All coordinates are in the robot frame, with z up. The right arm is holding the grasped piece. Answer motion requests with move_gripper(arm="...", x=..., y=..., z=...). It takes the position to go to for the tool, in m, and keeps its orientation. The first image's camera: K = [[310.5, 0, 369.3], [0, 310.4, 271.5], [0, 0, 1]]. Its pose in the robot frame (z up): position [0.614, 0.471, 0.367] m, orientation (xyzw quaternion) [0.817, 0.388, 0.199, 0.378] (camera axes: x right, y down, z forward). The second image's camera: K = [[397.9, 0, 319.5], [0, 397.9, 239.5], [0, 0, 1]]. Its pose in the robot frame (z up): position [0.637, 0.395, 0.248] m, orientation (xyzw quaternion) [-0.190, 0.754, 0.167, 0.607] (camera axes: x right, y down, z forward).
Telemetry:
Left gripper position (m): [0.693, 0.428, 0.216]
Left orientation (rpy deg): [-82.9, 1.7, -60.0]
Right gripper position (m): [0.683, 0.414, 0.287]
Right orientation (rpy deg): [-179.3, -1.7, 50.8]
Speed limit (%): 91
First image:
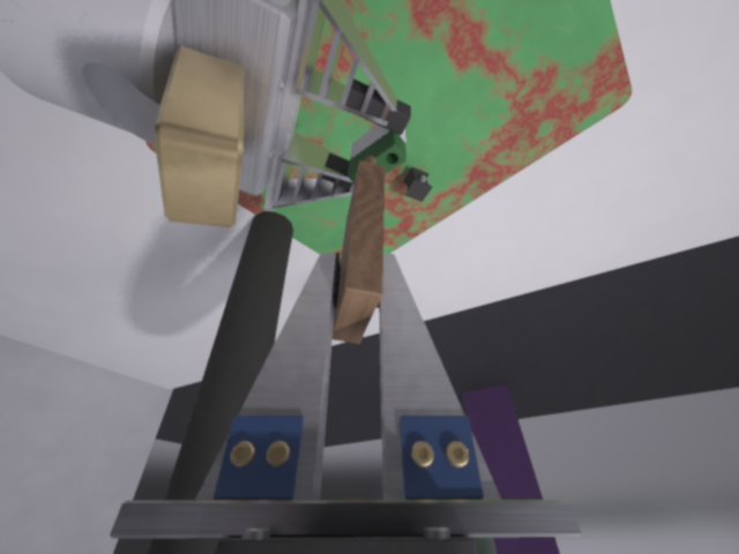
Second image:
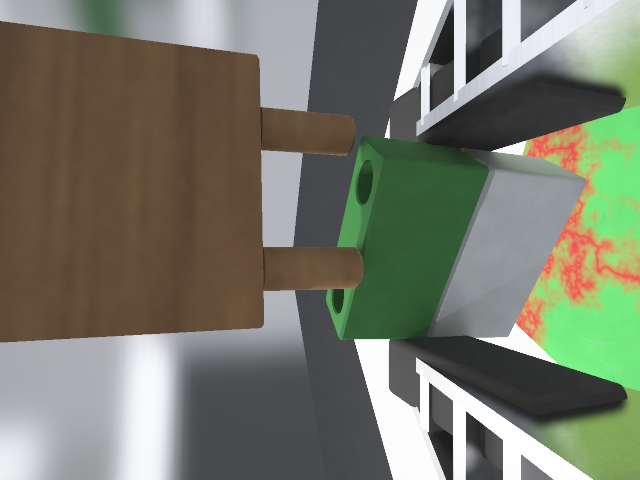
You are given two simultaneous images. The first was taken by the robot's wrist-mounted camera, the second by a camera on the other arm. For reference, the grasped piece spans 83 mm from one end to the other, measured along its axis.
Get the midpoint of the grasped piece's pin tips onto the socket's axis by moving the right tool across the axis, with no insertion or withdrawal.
move_gripper(arm="right", x=0.683, y=0.421, z=0.288)

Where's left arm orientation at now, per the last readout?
[-82.9, 1.7, -60.0]
